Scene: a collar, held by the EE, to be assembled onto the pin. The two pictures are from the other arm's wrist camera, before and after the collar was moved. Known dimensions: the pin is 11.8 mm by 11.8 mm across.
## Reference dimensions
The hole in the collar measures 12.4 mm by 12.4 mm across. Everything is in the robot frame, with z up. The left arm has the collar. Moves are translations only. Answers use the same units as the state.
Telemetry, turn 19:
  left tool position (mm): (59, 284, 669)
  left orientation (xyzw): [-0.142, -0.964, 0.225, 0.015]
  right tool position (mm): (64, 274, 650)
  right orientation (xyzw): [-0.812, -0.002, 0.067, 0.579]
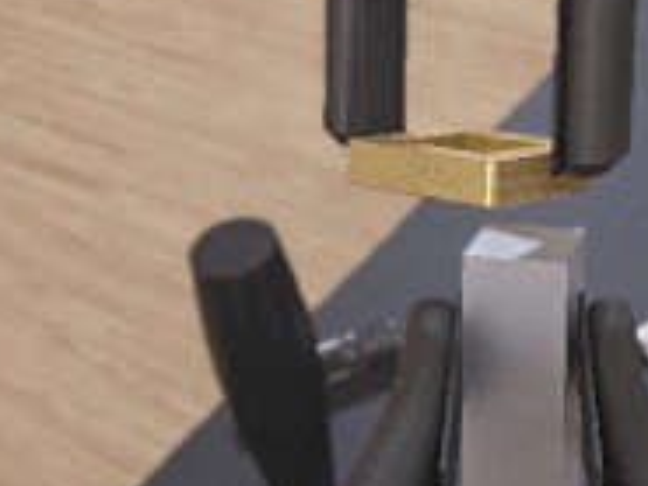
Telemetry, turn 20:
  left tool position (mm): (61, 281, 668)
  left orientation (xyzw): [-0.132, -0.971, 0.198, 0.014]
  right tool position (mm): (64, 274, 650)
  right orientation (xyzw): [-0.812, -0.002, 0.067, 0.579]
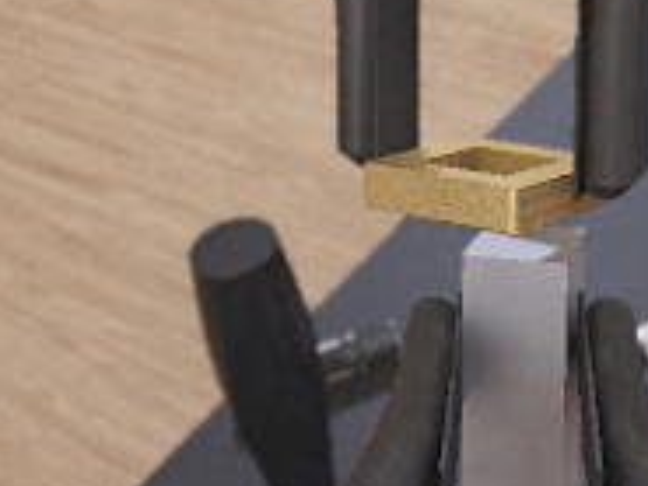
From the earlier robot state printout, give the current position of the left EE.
(61, 281, 668)

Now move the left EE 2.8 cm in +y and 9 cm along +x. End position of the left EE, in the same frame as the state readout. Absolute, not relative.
(151, 309, 668)
